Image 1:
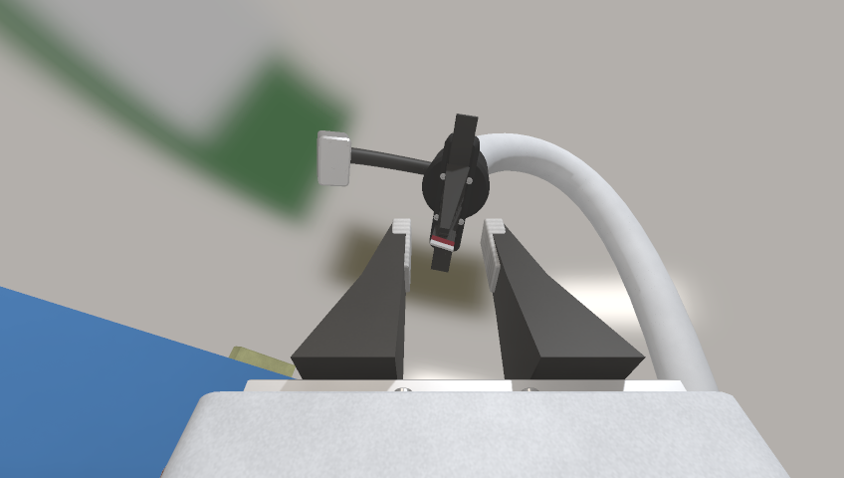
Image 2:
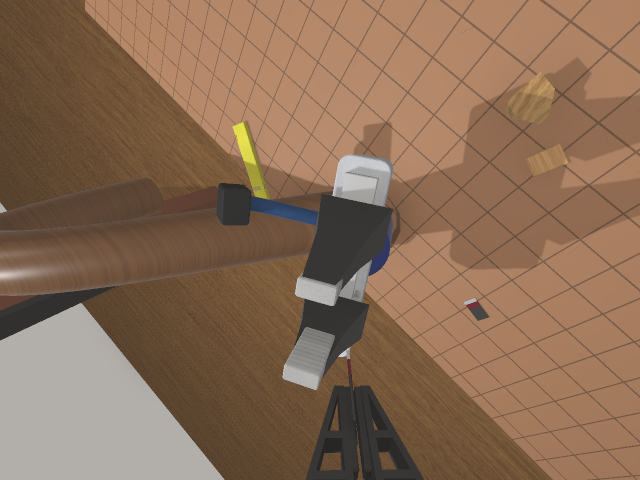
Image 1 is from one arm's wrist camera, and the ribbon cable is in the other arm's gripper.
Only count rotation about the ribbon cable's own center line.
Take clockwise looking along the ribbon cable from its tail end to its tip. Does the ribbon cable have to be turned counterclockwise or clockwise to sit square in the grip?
Clockwise

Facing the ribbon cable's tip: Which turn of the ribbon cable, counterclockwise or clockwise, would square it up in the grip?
Counterclockwise

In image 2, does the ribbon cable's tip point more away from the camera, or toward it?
Away

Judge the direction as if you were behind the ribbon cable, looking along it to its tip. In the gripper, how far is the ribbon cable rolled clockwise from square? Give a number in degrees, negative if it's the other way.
-8

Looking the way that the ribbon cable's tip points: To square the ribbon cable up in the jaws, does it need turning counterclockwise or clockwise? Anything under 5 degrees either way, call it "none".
Clockwise
